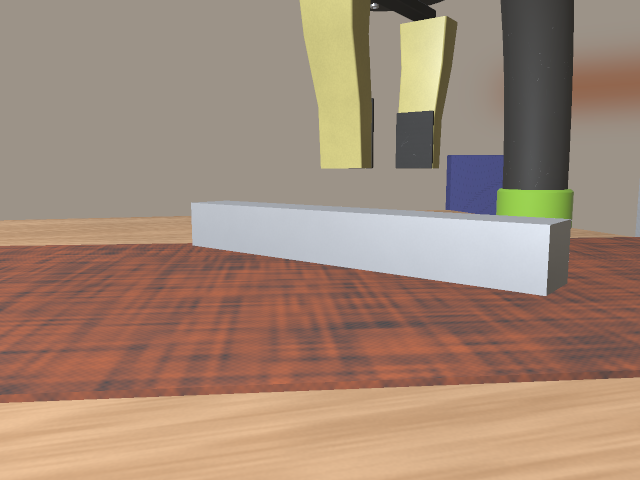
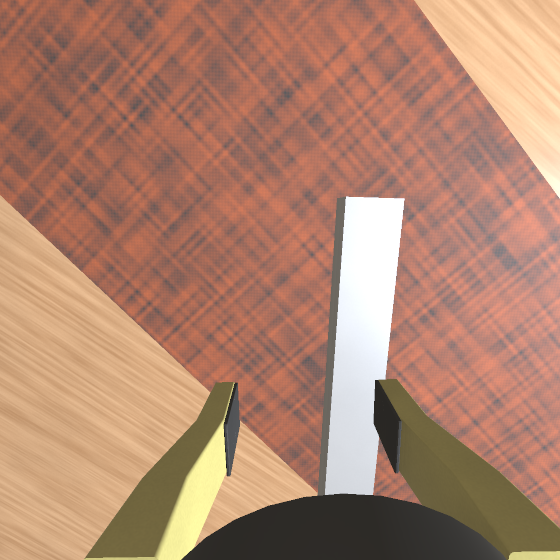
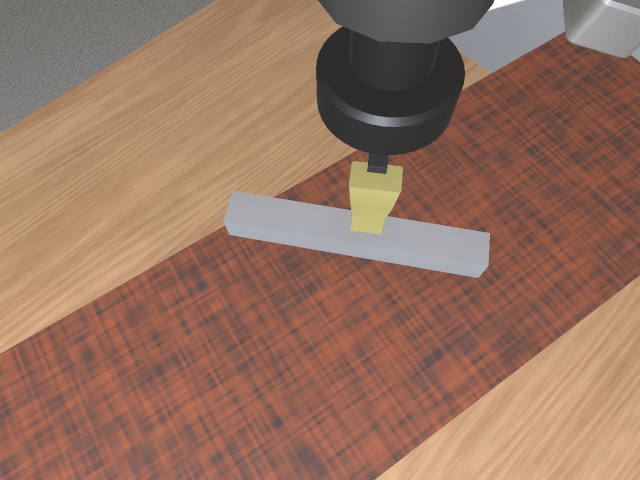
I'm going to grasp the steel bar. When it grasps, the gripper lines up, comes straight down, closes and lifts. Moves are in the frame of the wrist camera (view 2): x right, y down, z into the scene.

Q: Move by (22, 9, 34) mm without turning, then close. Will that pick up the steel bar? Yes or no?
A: Yes
